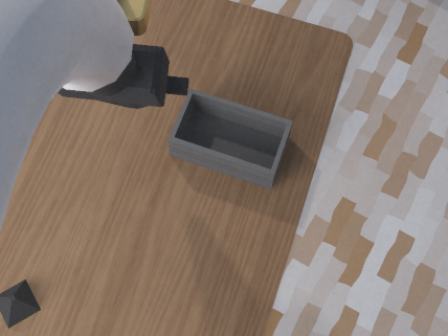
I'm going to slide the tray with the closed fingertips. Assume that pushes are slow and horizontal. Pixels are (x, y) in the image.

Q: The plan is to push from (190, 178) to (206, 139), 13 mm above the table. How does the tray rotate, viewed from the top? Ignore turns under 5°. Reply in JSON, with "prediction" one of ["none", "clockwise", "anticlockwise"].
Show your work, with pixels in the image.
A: In the image, it goes mostly up.
The center of mass is at (230, 140).
The push's line passes left of the center of mass.
Pushing up, left of the center of mass, turns it clockwise.
Answer: {"prediction": "clockwise"}
